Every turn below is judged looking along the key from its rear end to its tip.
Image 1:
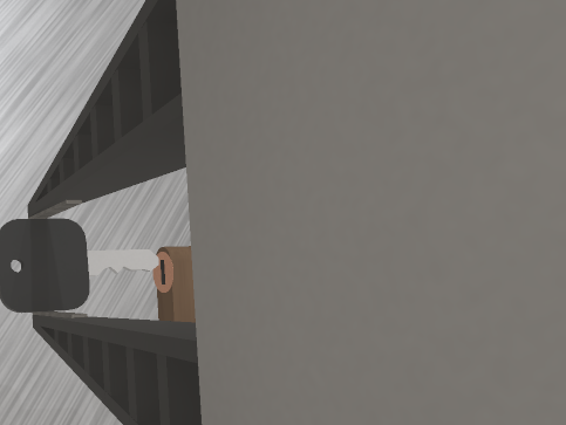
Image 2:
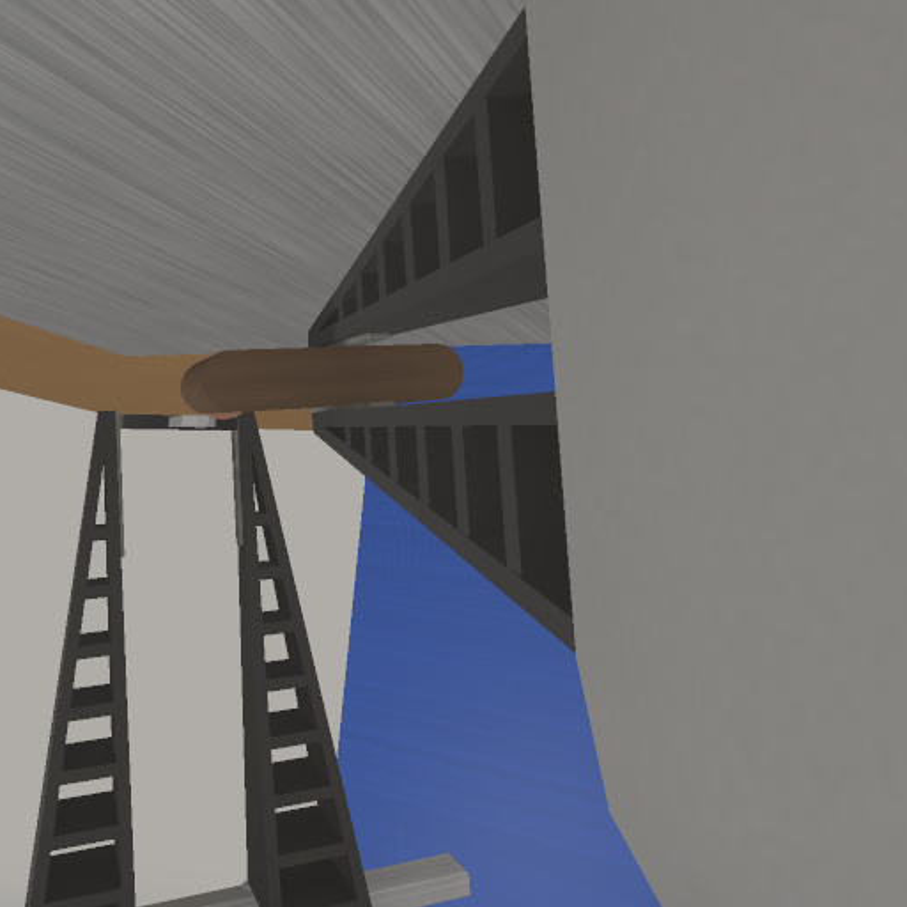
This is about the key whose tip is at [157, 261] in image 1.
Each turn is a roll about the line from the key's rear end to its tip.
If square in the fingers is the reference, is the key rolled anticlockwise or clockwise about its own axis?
anticlockwise

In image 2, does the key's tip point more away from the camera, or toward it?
toward
